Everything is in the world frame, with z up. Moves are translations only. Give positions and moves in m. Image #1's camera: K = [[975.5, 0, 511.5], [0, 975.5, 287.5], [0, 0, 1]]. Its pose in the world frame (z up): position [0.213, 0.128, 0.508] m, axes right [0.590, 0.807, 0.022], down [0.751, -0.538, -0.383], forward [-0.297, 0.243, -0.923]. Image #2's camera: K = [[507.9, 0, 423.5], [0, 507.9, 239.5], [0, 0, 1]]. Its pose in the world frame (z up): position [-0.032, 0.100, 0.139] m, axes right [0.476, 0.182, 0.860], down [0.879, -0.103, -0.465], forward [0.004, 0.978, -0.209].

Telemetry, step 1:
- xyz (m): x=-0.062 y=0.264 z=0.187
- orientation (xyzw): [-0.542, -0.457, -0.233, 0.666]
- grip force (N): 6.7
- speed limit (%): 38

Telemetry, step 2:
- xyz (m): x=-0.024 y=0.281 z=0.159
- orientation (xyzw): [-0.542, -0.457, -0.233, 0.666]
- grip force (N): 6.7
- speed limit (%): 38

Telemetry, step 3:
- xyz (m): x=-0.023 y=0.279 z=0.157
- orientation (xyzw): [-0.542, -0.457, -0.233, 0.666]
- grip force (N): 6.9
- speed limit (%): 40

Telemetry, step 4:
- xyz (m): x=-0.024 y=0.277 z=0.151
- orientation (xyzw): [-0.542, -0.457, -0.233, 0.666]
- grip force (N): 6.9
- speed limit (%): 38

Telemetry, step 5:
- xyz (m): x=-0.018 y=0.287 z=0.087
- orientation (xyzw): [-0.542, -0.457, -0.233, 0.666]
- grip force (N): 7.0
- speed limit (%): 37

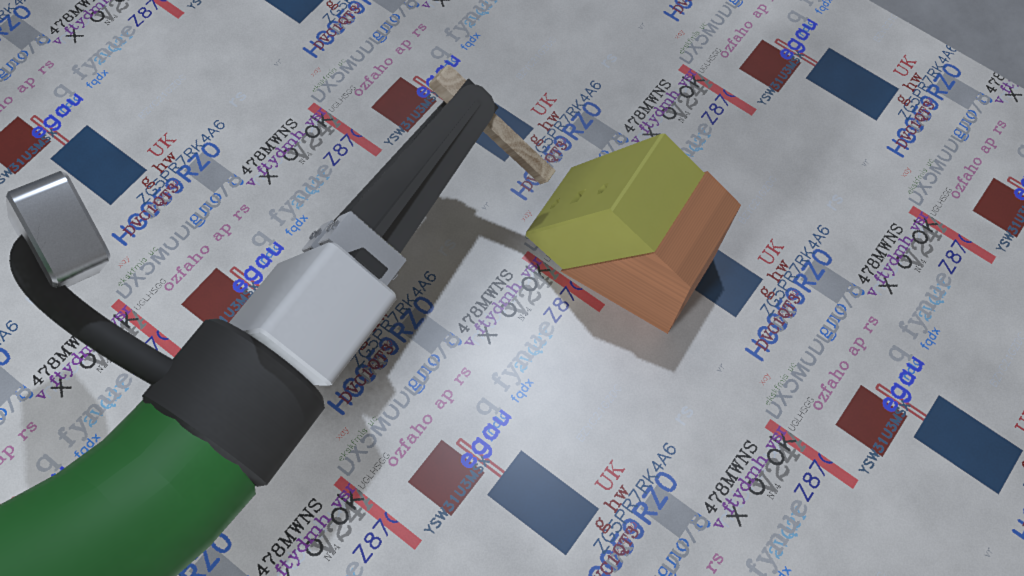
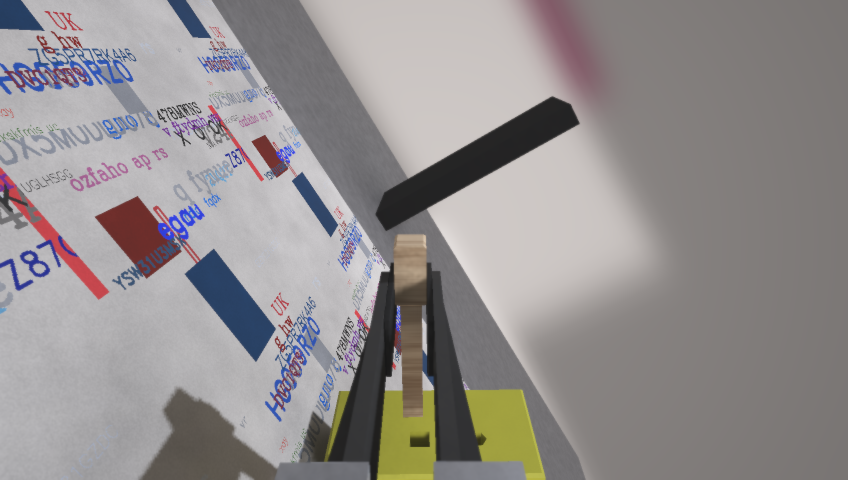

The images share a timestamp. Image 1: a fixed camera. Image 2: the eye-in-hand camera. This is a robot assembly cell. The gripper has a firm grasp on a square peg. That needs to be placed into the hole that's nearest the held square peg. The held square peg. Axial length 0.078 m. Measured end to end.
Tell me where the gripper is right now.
x=-0.018 y=0.287 z=0.087
